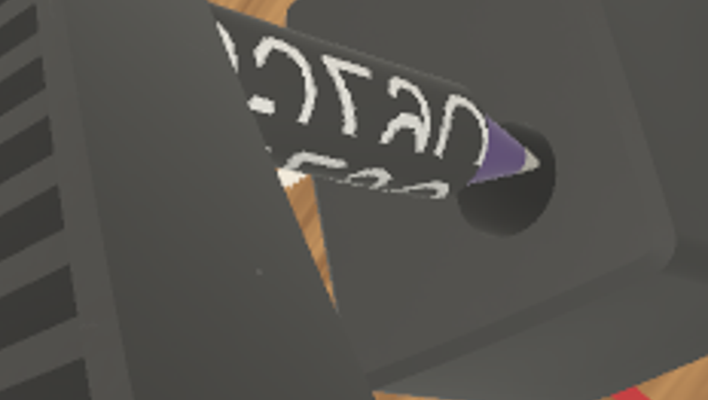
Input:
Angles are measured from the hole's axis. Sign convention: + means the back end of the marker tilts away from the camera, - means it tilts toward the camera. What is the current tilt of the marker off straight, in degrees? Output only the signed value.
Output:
-2

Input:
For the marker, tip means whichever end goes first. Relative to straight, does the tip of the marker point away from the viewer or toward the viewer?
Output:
away

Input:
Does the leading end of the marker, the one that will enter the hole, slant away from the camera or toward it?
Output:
away

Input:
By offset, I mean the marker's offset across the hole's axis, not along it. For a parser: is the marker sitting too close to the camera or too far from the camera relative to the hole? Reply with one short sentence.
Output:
It is too close to the camera.

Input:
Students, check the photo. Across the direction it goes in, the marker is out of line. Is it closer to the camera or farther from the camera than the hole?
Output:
Closer

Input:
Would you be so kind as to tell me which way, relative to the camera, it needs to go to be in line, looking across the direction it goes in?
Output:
Away from the camera

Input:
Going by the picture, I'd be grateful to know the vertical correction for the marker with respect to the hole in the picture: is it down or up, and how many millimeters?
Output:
Down, 2.6 mm

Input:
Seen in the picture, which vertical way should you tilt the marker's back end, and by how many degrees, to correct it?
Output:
Up, 3°
